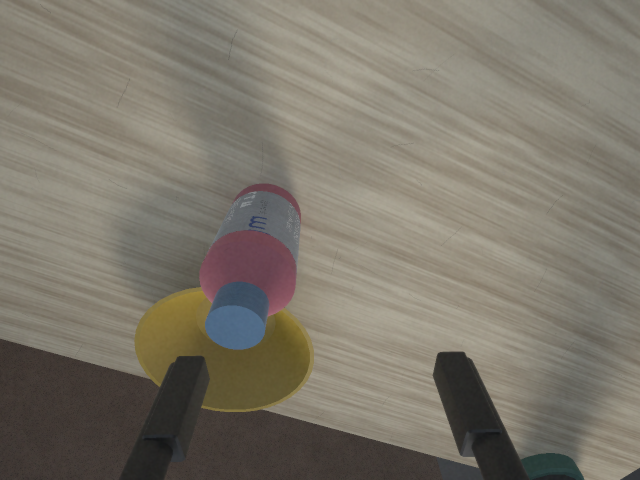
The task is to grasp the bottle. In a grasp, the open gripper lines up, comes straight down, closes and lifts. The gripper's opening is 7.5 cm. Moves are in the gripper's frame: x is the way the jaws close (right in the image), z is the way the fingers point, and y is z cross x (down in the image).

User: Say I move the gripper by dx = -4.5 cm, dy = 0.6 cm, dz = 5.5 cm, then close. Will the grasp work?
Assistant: No.

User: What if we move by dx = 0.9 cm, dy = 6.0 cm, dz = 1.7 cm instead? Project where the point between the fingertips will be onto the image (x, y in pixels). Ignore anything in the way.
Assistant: (342, 425)

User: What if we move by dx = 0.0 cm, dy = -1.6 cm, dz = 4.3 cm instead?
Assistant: (319, 256)
